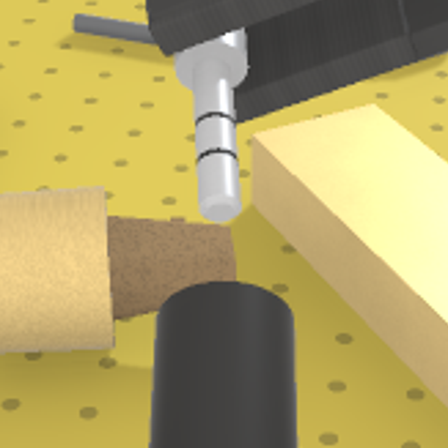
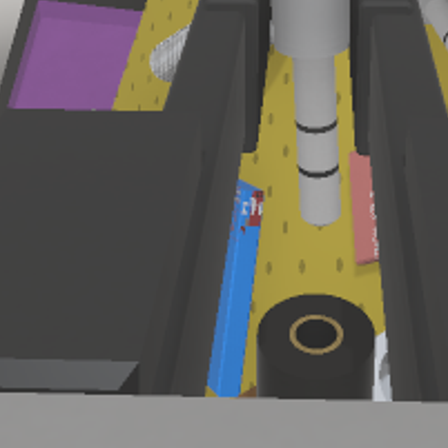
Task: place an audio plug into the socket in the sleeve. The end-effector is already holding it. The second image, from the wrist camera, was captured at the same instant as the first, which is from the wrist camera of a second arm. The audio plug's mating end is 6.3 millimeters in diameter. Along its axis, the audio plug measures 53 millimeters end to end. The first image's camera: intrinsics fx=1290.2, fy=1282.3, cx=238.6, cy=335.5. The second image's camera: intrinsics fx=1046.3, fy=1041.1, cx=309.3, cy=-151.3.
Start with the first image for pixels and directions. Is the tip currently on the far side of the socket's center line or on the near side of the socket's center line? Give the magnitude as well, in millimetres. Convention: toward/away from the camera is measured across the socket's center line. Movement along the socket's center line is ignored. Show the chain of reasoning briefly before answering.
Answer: The first image: tip at (220, 213), socket at (225, 323)
The second image: tip at (321, 218), socket at (316, 334)
Let g be the gap along the axis, d the offset away from the first image's camera, and s the offset to the right in the first image
s ≈ -0.9 mm
In the first image it looks 16.4 mm out along the axis: 0.81 g - 0.59 d = 16.4
In the second image it looks 0.4 mm across the axis (right is positive): 0.91 d + 0.41 s = 0.4
Solving: g = 20.9 mm, d = 0.8 mm
Answer: Far side, 0.8 mm
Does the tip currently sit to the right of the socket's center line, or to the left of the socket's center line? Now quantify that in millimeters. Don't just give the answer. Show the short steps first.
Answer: Tip at (220, 213), socket at (225, 323)
Gap along the axis ≈ 21.0 mm
Pushed straight in, it lands at (218, 326)
Its miss has a component of 6.4 px left
Scale that way ≈ 7.24 px/mm
Offset = 6.4 / 7.24 = 0.9 mm
Answer: Left, 0.9 mm
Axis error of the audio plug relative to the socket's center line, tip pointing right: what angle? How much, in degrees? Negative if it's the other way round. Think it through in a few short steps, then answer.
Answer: Tip at (220, 213)
30 mm back along its center line: (211, 68)
If it were straight, that would be at (222, 73)
The difference has a component of 11.4 px left
At about 6.21 px/mm, that's 11.4 / 6.21 = 1.8 mm
Its rear end leans asin(1.8 / 30) = 3° that way, so its tip points right
Answer: 3
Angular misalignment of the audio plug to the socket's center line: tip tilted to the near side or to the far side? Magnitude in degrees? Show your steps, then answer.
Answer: Tip at (220, 213)
30 mm back along its center line: (211, 68)
If it were straight, that would be at (222, 73)
The difference has a component of 5.4 px to the near side
At about 4.64 px/mm, that's 5.4 / 4.64 = 1.2 mm
Its rear end leans asin(1.2 / 30) = 2° that way, so its tip points to the far side
Answer: Far side, 2°
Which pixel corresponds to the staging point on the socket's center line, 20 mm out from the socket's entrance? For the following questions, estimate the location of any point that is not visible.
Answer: (226, 214)
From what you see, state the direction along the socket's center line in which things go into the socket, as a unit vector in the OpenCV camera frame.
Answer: [0.00, 0.81, -0.59]
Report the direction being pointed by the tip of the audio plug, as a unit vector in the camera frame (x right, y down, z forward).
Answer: [0.06, 0.83, -0.55]
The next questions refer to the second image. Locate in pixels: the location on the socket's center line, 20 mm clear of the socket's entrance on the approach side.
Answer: (318, 228)
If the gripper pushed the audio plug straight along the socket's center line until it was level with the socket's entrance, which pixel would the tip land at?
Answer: (318, 329)
